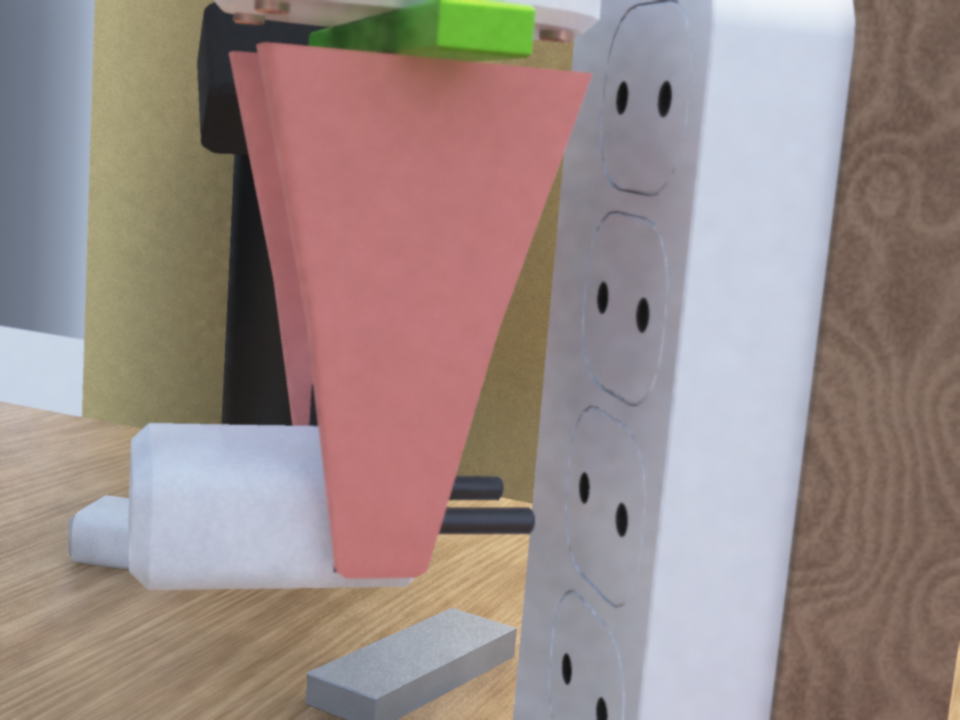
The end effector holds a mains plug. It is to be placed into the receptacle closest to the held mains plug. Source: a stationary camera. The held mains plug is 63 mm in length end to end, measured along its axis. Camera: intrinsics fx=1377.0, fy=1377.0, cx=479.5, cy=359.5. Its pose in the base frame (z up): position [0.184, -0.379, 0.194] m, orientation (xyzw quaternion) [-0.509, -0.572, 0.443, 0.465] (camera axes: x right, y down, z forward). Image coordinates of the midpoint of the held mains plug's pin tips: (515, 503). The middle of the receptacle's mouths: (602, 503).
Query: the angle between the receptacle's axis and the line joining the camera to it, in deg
70°
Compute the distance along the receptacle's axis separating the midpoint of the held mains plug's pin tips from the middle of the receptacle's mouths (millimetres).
15.4 mm
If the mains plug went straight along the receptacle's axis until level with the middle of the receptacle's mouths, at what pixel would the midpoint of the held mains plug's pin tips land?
(602, 504)
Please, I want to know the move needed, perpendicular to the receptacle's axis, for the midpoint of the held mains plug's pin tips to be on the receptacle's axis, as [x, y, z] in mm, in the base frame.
[0.0, 0.0, 0.2]
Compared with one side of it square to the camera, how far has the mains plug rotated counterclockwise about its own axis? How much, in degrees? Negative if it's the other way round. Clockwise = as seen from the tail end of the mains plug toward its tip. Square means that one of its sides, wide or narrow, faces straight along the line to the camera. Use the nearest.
-17
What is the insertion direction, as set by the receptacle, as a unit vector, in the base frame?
[-0.30, 0.95, 0.00]
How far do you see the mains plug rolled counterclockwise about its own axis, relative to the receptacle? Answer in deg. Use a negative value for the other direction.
0
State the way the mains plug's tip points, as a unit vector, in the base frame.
[-0.30, 0.95, 0.00]
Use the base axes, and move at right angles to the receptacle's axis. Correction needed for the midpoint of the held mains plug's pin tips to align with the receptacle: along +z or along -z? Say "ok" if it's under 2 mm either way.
ok
